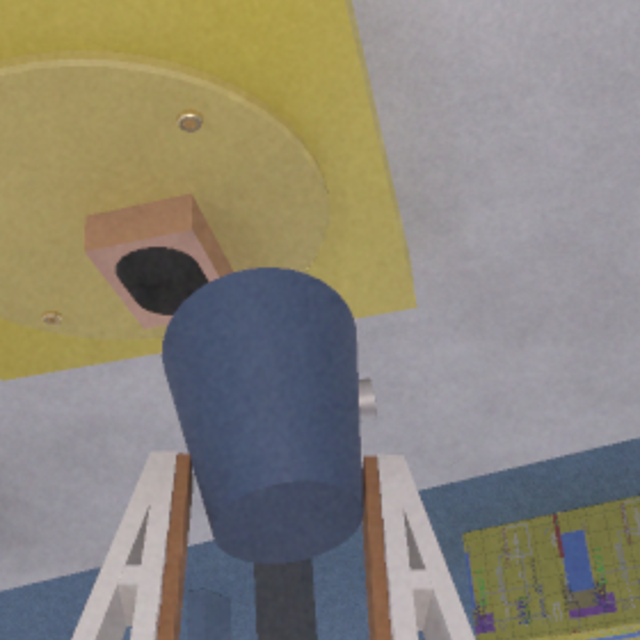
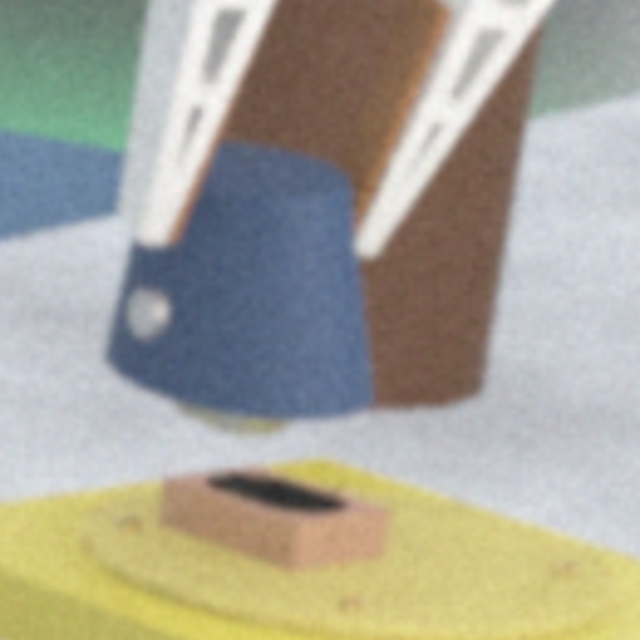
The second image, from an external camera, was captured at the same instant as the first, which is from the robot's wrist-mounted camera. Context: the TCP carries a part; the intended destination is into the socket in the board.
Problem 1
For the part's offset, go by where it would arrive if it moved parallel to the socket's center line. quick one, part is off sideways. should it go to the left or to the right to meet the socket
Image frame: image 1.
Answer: to the left
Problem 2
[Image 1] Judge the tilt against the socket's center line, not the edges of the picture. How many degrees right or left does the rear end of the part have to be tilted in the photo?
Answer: 5° left.
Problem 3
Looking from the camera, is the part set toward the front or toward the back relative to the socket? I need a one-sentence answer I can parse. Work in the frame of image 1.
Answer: It is set toward the front.
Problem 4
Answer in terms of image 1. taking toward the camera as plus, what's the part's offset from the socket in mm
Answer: +11 mm
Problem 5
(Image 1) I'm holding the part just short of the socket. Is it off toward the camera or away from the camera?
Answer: It's off toward the camera.
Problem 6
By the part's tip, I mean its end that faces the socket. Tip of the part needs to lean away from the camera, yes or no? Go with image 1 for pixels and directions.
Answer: No
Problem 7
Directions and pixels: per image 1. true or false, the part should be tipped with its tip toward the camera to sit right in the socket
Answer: true
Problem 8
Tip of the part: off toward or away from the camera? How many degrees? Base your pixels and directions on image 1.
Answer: Away, 2°
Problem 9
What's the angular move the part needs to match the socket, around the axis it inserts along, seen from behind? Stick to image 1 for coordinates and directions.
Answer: 12 degrees counterclockwise
